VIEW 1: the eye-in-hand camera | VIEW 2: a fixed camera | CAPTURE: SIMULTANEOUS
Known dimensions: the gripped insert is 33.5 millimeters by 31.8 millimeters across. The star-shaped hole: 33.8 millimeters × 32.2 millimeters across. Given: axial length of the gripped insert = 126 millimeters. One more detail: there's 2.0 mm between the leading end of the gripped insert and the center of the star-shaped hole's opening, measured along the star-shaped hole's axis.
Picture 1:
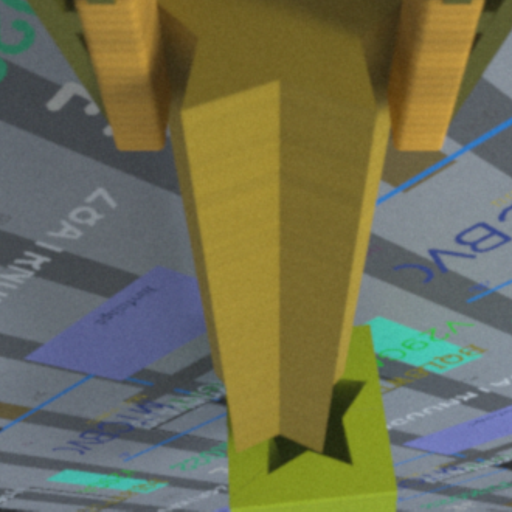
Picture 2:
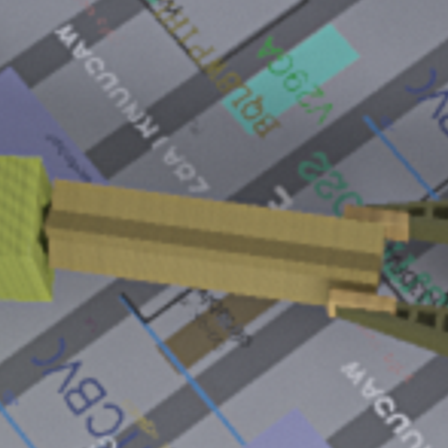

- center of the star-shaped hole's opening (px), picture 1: [304, 410]
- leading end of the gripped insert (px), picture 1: [279, 394]
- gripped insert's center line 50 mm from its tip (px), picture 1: [279, 307]
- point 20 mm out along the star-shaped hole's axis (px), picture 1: [297, 382]
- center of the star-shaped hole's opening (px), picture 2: [46, 231]
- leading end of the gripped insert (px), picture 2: [55, 221]
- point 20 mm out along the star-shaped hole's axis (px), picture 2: [99, 233]
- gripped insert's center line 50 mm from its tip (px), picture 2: [183, 239]
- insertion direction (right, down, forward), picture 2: [-1.00, -0.04, 0.00]
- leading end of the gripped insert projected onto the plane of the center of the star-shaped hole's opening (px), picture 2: [49, 221]
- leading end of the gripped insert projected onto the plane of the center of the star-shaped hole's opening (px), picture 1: [280, 397]
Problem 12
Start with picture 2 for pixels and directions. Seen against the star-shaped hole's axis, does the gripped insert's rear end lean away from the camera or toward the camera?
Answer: toward
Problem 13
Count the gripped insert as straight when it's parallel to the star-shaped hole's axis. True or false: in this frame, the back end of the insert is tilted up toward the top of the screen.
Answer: False
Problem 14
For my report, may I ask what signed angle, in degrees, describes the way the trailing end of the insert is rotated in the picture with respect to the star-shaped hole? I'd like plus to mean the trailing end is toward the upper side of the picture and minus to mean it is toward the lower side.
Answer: -5.6°
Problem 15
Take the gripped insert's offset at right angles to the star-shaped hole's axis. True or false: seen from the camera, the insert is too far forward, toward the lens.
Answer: False
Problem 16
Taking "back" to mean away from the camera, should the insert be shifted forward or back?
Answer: forward
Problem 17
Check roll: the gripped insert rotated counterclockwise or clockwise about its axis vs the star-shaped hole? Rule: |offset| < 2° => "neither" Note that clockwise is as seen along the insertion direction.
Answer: clockwise
